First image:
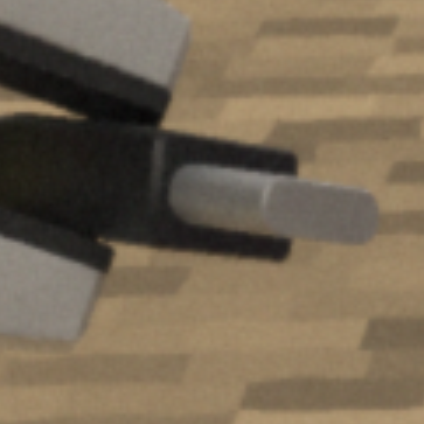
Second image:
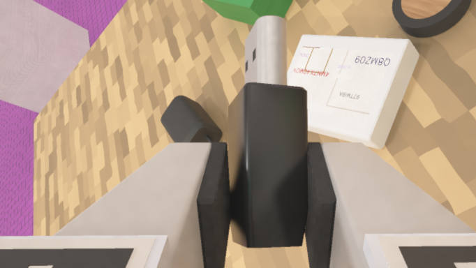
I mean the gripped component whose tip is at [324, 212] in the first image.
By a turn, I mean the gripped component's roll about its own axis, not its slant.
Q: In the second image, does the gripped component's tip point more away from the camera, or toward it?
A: away

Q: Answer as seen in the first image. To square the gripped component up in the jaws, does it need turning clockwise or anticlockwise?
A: clockwise
